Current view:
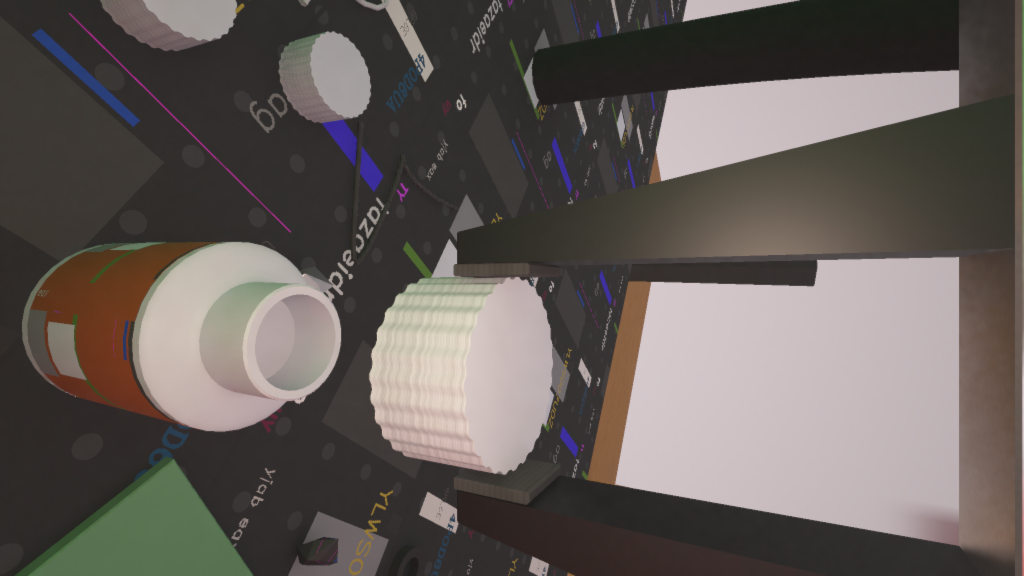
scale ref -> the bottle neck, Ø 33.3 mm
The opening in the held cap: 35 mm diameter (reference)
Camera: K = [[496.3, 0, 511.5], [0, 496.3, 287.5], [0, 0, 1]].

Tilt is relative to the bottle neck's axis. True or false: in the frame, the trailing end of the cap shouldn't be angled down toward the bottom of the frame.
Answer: False
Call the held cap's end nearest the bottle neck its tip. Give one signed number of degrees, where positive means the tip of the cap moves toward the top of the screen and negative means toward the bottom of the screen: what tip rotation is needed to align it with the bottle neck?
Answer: 2
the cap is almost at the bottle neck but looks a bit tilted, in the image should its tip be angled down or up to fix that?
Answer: its tip should be angled up.
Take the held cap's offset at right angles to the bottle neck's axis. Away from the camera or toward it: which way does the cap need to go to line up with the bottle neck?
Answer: away
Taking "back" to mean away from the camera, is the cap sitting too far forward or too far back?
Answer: too far forward
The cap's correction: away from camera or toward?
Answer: Away from the camera.
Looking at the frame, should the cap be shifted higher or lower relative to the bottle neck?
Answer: Higher
